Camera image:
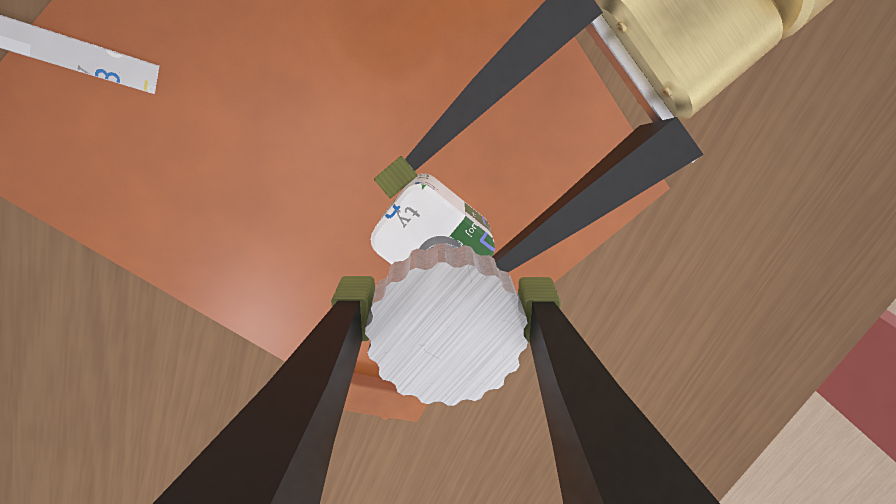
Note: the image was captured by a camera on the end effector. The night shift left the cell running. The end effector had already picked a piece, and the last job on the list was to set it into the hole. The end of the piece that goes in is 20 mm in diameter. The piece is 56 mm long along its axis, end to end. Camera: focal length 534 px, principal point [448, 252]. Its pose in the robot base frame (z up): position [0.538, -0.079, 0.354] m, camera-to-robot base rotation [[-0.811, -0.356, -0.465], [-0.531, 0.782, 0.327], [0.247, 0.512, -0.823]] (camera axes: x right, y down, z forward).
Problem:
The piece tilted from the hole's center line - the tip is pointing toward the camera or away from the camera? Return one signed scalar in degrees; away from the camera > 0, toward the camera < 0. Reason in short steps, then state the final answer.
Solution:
If it were straight, the piece would be seen about 18° from end-on
It's seen about 22° from end-on
Its tail end leans 22 - 18 = 4° away from the camera, so its tip points toward the camera
Final answer: -4

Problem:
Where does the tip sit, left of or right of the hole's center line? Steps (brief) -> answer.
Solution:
Tip at [443, 265], hole at [441, 260]
Gap along the axis ≈ 14.7 mm
Pushed straight in, it lands at [444, 255]
Its miss has a component of 2.6 px right
Scale that way ≈ 2.38 px/mm
Offset = 2.6 / 2.38 = 1.1 mm
Final answer: right

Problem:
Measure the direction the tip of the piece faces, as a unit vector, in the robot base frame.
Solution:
[-0.29, 0.04, -0.96]

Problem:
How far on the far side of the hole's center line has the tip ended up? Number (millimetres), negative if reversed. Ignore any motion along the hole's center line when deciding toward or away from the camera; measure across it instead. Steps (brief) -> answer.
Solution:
Tip at [443, 265], hole at [441, 260]
Gap along the axis ≈ 14.7 mm
Pushed straight in, it lands at [444, 255]
Its miss has a component of 5.2 px toward the camera
Scale that way ≈ 2.28 px/mm
Offset = 5.2 / 2.28 = 2.3 mm
Final answer: -2.3

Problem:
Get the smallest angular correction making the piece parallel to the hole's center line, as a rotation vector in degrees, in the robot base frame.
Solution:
[3, 4, -1]

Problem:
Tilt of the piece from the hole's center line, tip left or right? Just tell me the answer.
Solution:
left

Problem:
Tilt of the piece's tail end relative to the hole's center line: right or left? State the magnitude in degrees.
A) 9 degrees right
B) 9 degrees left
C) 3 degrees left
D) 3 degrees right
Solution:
D
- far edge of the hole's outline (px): [439, 283]
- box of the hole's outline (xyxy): [415, 235, 466, 283]
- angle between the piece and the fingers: 3 degrees
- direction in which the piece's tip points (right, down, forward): [-0.03, -0.35, 0.93]
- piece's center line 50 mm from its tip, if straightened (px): [439, 316]
